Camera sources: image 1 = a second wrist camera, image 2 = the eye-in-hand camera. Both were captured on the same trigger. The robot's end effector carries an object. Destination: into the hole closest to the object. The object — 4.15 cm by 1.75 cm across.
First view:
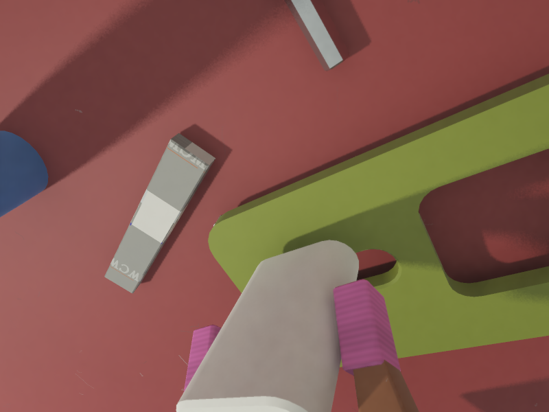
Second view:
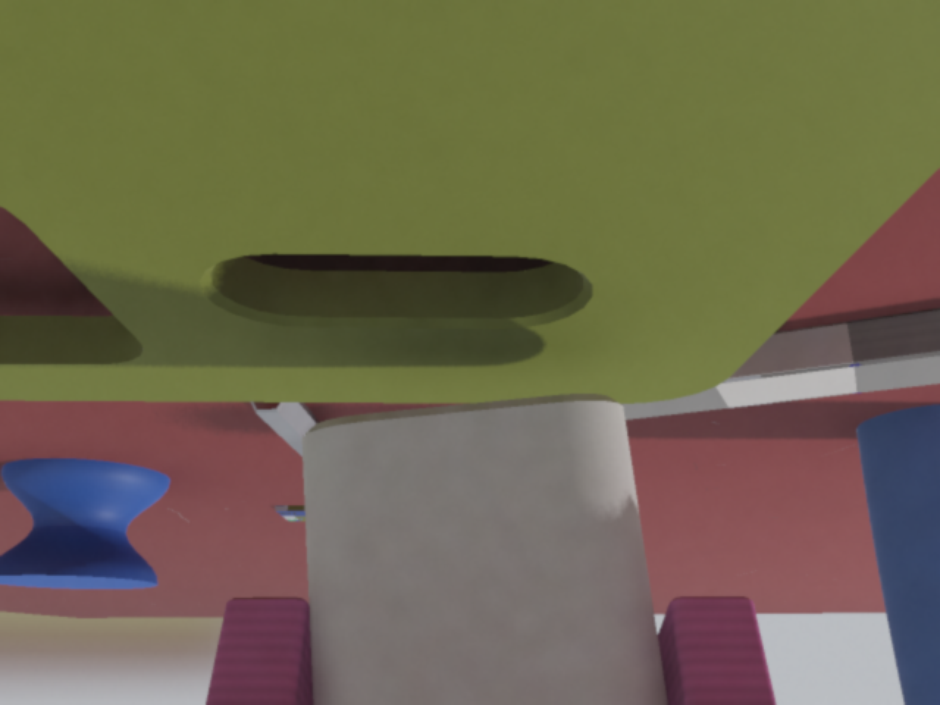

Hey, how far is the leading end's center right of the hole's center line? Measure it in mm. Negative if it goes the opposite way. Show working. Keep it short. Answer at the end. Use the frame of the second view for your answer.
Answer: Leading end at (462, 416), hole at (398, 295)
Gap along the axis ≈ 9.5 mm
Pushed straight in, it lands at (462, 347)
Its miss has a component of 64.2 px right
Scale that way ≈ 8.08 px/mm
Offset = 64.2 / 8.08 = 7.9 mm
So: 7.9
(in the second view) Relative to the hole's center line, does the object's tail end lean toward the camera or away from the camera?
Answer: away
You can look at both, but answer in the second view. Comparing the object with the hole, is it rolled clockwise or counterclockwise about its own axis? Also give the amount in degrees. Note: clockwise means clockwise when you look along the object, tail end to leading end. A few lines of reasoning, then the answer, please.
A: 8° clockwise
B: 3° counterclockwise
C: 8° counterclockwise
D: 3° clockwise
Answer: Across its leading end, its midline runs from (314, 431) to (610, 402)
Matched to the hole, that would run from (312, 430) to (609, 403)
So it's rolled about 3° counterclockwise
So: B
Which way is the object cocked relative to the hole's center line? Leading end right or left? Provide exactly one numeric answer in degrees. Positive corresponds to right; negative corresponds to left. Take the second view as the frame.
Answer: -6
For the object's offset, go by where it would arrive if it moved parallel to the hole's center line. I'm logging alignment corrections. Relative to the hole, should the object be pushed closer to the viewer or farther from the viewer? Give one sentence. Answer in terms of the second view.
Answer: It should be pushed closer to the viewer.
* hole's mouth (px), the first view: (344, 277)
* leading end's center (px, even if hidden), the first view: (305, 267)
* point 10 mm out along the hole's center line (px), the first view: (343, 295)
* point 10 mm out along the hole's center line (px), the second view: (396, 378)
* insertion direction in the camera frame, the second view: [0.00, -0.94, 0.34]
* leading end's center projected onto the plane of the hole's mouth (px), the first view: (308, 251)
